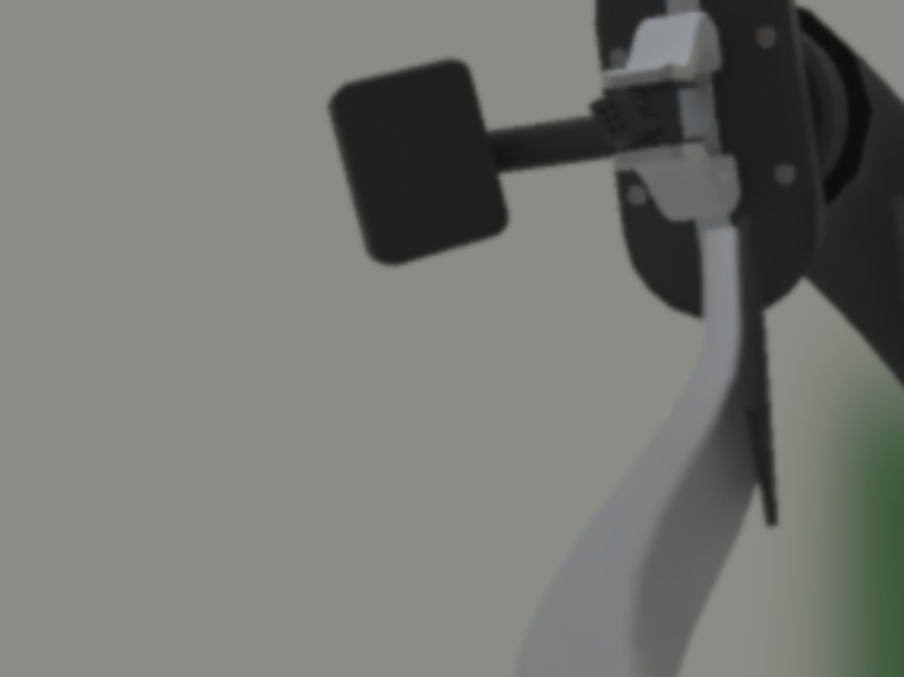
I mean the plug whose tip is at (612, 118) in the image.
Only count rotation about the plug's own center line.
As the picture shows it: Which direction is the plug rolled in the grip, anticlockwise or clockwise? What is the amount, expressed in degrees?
anticlockwise, 19 degrees
